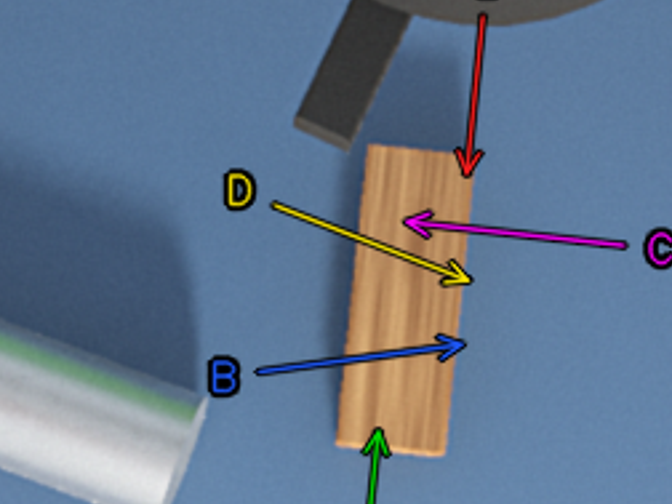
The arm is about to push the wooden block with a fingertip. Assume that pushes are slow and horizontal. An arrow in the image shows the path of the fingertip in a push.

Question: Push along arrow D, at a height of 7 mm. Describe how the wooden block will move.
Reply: It slides, and turns clockwise by about 45° (seen from above).
